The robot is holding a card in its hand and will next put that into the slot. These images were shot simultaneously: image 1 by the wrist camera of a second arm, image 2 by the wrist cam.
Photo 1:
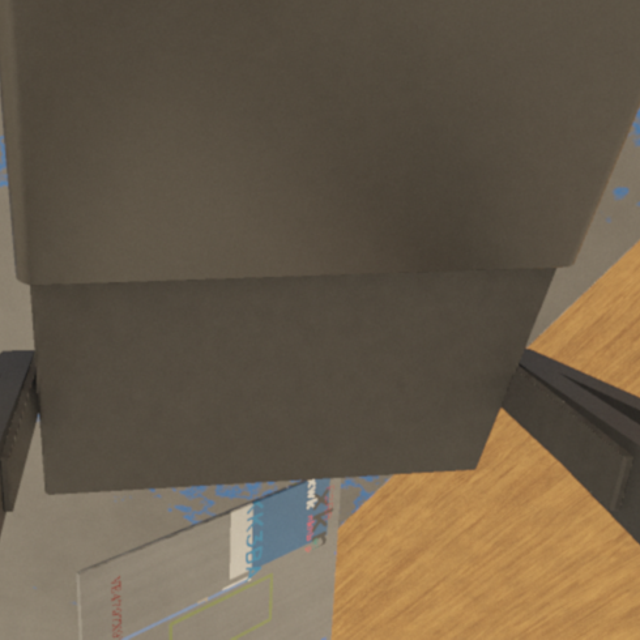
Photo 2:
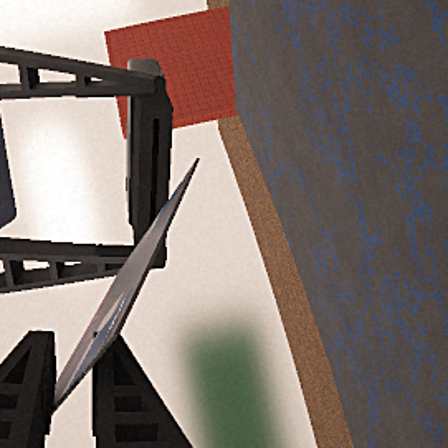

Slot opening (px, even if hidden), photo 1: (258, 454)
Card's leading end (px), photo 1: (225, 512)
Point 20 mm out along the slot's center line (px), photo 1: (244, 541)
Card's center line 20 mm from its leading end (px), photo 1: (223, 618)
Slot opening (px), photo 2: (153, 193)
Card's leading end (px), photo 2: (156, 219)
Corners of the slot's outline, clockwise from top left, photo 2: (153, 119), (159, 119), (153, 258), (147, 258)
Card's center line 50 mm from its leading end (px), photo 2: (110, 307)
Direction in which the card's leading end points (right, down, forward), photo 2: [0.31, -0.37, 0.88]
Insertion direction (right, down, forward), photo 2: [0.00, -0.39, 0.92]
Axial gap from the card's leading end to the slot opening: 13 mm
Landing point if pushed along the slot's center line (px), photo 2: (153, 202)
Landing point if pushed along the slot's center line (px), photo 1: (232, 455)
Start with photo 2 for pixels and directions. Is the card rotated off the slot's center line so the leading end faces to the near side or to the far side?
Far side
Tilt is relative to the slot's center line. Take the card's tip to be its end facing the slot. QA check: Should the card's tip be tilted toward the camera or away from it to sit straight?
The tip should be tilted 4.1° toward the camera.
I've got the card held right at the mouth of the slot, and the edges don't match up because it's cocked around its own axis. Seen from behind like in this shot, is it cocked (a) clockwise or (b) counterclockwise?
a
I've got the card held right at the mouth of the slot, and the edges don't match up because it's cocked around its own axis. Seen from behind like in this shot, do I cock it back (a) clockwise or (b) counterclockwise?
b
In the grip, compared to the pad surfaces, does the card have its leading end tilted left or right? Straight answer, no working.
Right
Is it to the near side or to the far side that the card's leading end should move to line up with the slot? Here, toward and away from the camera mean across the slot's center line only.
Near side
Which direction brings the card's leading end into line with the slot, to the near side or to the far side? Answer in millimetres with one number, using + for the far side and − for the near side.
-4
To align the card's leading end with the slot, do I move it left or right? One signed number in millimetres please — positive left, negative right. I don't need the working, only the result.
-1
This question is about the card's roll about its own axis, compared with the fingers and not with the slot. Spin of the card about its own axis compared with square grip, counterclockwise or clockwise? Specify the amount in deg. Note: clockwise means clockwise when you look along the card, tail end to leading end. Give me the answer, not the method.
Clockwise, 27.8°
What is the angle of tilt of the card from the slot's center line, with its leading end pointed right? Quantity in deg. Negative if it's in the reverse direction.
+17.8
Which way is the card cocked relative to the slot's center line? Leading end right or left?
Right
